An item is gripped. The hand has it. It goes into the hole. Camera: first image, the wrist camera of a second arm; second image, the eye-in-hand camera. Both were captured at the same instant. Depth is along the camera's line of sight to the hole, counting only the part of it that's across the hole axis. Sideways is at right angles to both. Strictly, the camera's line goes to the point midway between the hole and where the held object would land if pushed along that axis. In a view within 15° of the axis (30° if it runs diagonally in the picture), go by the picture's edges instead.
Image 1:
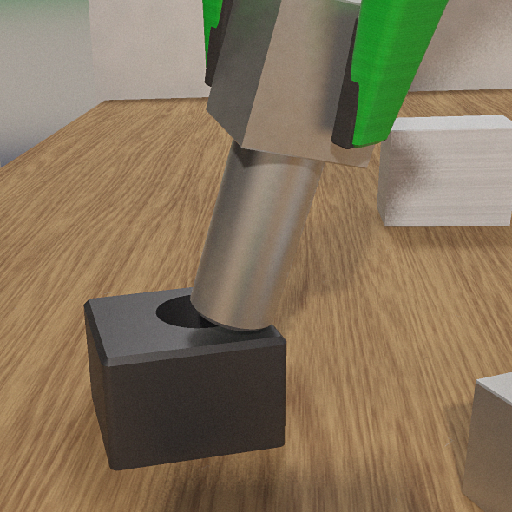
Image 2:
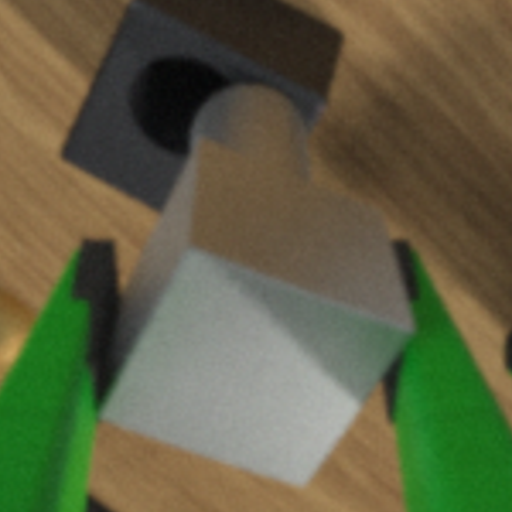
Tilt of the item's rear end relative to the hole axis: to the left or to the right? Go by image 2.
right

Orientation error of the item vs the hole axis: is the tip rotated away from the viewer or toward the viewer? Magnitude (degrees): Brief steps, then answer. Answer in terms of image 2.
Tip at [249, 133]
50 mm back along its center line: [249, 236]
If it were straight, that would be at [194, 267]
The difference has a component of 44.2 px toward the viewer
At about 3.72 px/mm, that's 44.2 / 3.72 = 11.9 mm
Its rear end leans asin(11.9 / 50) = 14° that way, so its tip points away from the viewer
So: away, 14°
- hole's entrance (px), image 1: [200, 310]
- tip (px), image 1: [230, 313]
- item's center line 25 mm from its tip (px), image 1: [252, 239]
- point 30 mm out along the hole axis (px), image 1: [198, 222]
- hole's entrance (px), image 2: [185, 108]
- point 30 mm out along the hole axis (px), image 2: [148, 177]
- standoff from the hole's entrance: 4.6 mm
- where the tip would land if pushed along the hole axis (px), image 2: [253, 123]
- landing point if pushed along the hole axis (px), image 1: [230, 326]

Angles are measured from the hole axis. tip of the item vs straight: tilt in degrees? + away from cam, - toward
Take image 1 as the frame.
+3°

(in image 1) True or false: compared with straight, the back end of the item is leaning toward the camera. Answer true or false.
true

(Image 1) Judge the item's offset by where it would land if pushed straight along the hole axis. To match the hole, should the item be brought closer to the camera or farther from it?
Farther

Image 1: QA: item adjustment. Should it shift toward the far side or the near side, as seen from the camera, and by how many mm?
Far side, 14.3 mm
